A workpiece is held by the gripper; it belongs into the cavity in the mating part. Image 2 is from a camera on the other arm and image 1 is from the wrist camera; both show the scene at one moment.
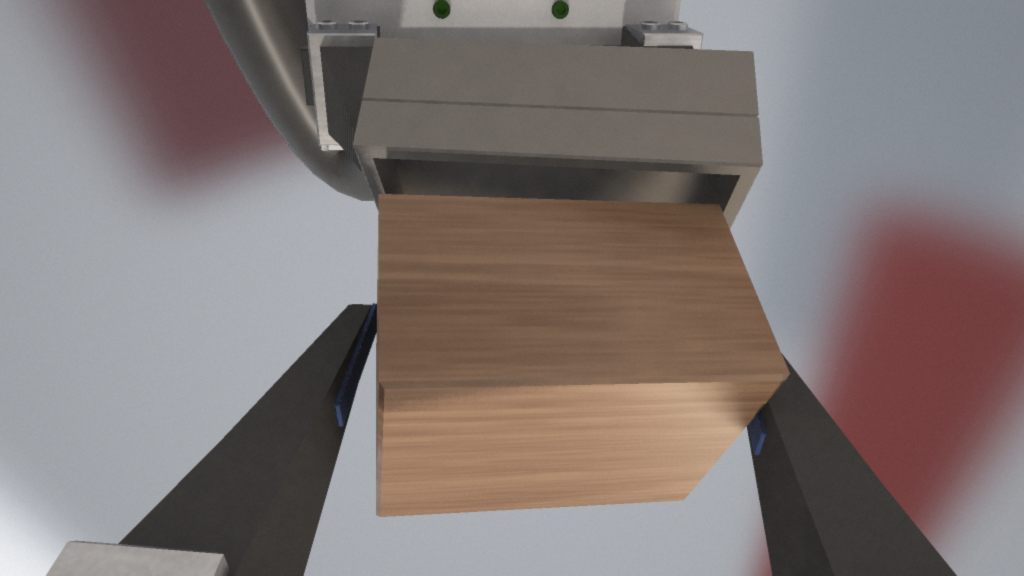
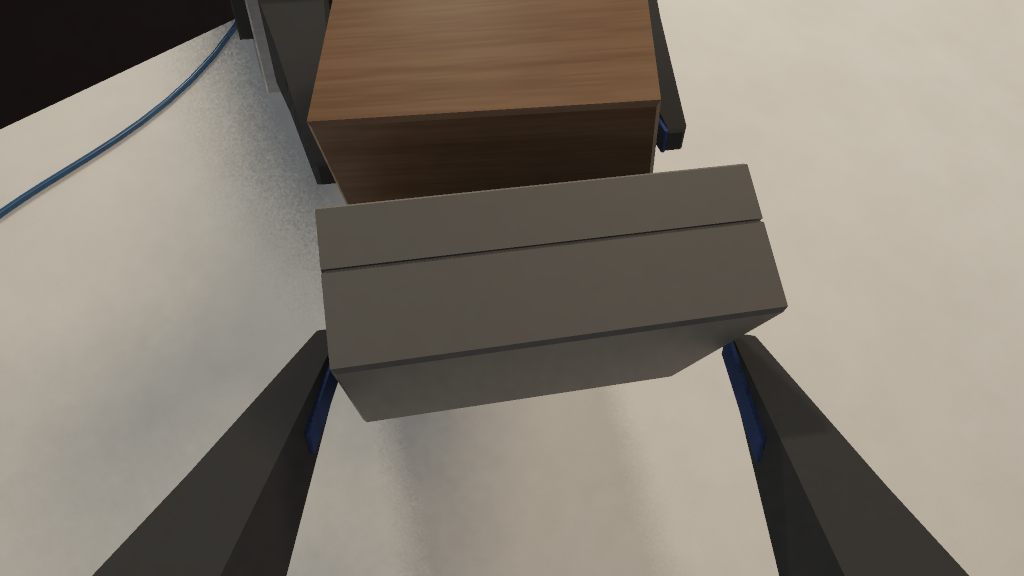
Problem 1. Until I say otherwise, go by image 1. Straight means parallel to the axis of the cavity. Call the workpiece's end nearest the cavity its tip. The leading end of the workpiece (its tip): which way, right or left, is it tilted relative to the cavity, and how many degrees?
Left, 11°
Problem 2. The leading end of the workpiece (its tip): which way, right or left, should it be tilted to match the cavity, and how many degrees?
Right, 11°
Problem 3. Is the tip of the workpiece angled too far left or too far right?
Too far left
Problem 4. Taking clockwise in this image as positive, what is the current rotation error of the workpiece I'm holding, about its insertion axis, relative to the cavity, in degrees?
+11°
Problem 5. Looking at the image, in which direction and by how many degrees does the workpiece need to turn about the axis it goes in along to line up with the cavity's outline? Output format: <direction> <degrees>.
counterclockwise 11
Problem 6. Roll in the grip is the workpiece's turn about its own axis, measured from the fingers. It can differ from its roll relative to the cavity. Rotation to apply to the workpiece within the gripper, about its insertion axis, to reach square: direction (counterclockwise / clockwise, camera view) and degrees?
counterclockwise, 10°
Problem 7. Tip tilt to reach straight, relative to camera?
14° toward the camera.
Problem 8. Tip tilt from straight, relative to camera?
14° away from the camera.
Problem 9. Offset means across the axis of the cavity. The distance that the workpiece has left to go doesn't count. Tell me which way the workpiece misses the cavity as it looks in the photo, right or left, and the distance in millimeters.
Left, 3 millimeters
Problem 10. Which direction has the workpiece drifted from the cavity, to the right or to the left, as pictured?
It has drifted to the left.
